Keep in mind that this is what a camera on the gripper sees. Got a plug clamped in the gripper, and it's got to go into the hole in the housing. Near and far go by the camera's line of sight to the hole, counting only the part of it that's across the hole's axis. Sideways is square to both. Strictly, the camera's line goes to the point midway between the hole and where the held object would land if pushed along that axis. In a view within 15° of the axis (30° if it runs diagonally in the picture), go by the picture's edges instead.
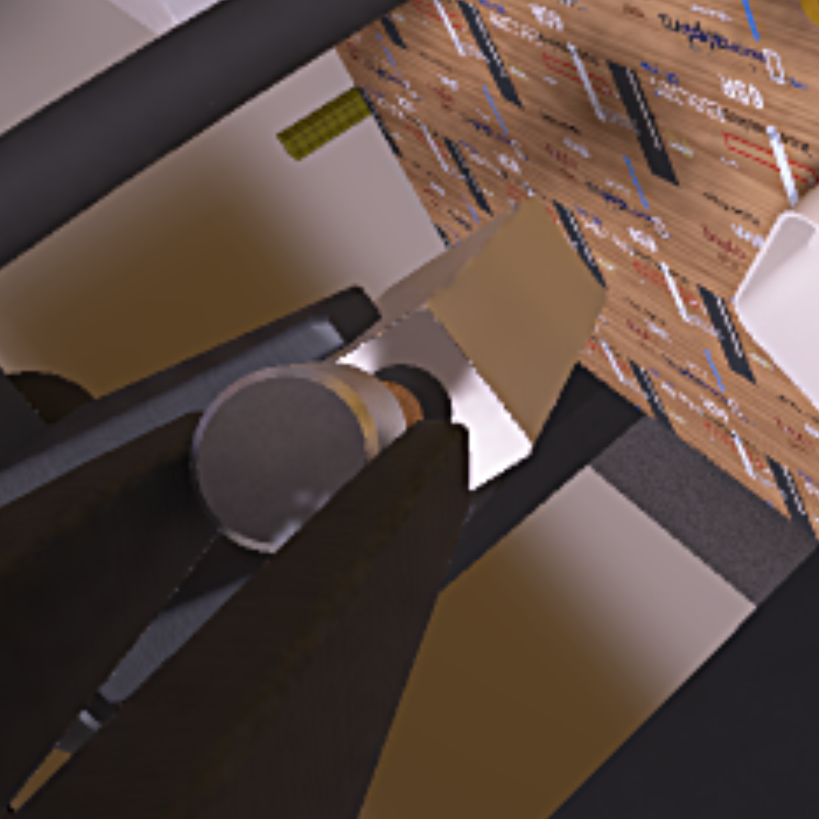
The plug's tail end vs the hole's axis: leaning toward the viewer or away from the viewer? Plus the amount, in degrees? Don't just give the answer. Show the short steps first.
Tip at (381,422)
30 mm back along its center line: (319,445)
If it were straight, that would be at (282,541)
The difference has a component of 86.9 px toward the viewer
At about 8.4 px/mm, that's 86.9 / 8.4 = 10.3 mm
Its tail end leans asin(10.3 / 30) = 20° that way, so its tip points away from the viewer
=> 20° toward
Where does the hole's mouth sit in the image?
(404,409)
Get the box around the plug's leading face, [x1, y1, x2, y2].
[340, 381, 422, 463]
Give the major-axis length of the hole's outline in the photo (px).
97
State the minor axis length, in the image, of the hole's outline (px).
87
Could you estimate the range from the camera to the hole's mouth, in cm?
16.8 cm
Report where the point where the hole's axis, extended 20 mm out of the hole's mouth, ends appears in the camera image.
(348,478)
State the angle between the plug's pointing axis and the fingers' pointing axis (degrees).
21
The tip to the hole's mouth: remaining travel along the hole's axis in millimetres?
4.5 mm
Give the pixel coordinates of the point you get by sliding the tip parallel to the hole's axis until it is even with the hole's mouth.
(393,408)
